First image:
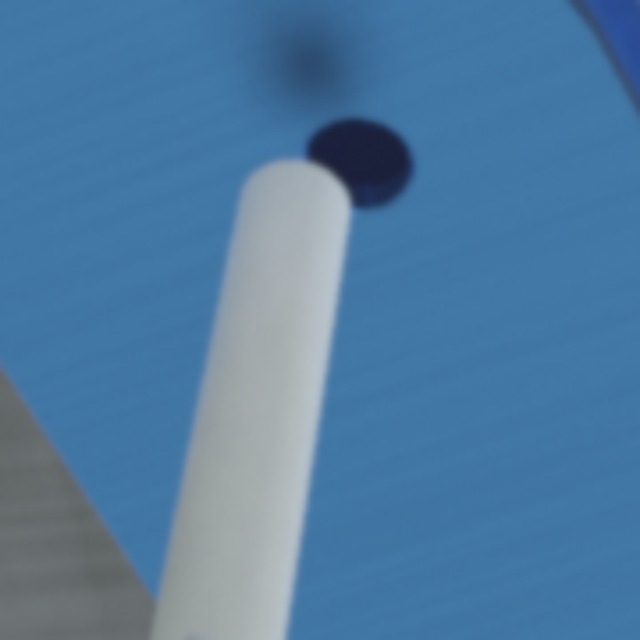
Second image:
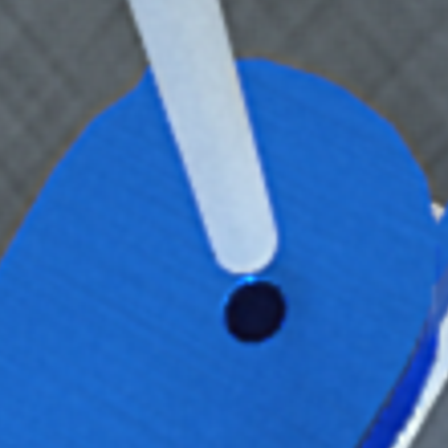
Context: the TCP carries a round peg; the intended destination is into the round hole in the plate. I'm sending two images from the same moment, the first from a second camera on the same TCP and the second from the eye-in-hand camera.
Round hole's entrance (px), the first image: [357, 166]
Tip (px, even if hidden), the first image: [296, 199]
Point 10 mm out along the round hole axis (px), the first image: [346, 280]
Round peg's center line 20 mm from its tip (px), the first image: [252, 442]
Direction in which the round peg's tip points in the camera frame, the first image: [0.14, -0.43, 0.89]
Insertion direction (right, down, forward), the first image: [0.11, -0.45, 0.88]
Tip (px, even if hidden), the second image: [246, 246]
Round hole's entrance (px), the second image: [254, 310]
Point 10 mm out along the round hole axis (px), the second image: [237, 263]
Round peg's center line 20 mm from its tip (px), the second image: [209, 119]
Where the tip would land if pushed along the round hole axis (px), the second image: [255, 273]
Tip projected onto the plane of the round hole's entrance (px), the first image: [304, 135]
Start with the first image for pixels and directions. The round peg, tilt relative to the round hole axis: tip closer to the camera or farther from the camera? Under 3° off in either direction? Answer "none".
none
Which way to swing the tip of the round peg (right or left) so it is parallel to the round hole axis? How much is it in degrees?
2° left
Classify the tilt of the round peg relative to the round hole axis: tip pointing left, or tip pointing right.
Right
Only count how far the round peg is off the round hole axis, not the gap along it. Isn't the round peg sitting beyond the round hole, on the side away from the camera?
No
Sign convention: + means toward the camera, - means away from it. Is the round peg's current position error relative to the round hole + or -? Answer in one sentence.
The error is +.
